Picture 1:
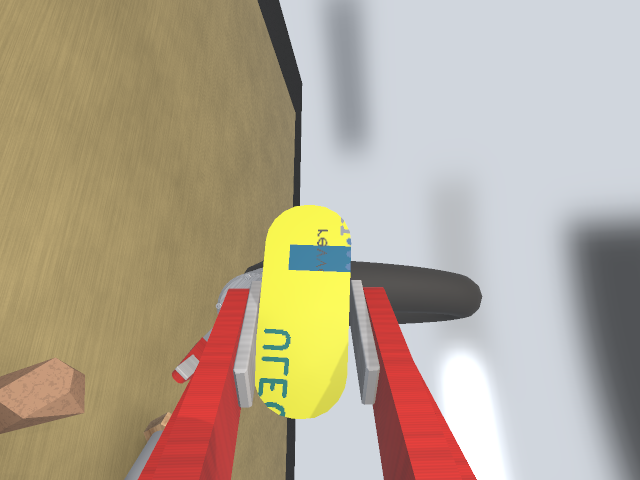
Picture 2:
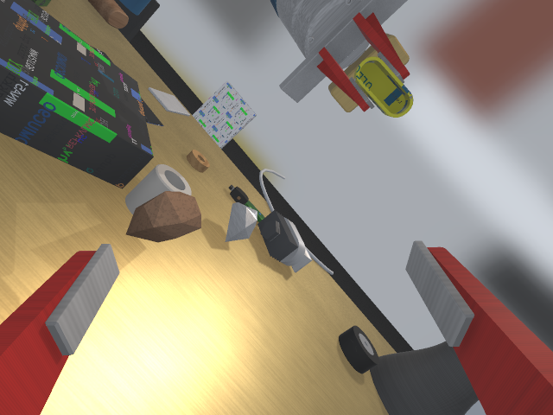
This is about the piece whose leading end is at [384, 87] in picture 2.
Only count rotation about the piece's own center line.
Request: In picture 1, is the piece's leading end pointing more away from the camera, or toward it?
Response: Away
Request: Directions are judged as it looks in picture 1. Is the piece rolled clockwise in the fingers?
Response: Yes
